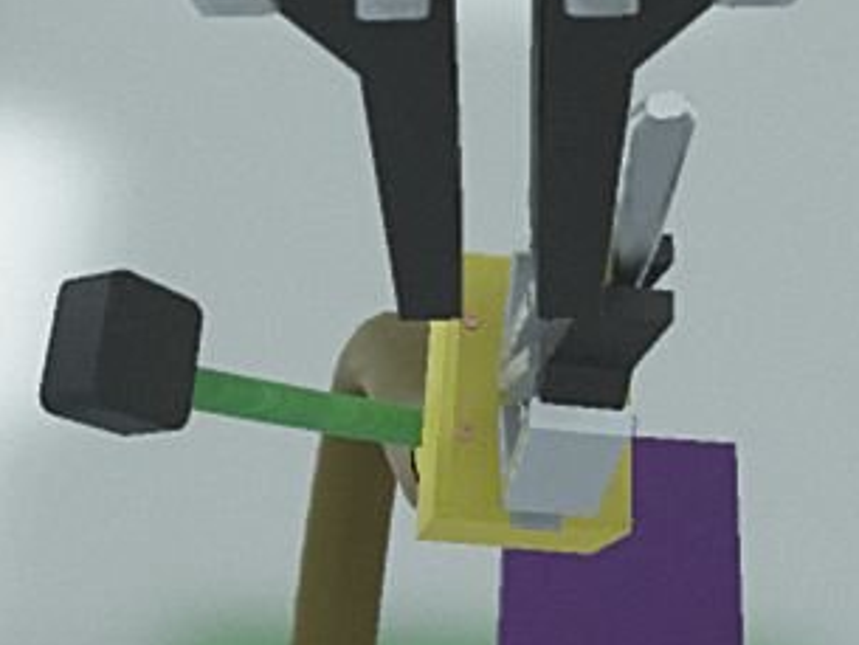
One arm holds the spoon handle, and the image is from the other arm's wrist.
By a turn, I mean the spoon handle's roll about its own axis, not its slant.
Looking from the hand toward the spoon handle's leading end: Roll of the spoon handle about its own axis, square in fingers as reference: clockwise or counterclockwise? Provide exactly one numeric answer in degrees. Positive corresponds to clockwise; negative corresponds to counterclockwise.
11
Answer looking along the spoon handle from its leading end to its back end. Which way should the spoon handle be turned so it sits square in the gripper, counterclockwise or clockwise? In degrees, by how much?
11° clockwise
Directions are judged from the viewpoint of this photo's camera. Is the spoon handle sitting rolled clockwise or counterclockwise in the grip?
counterclockwise
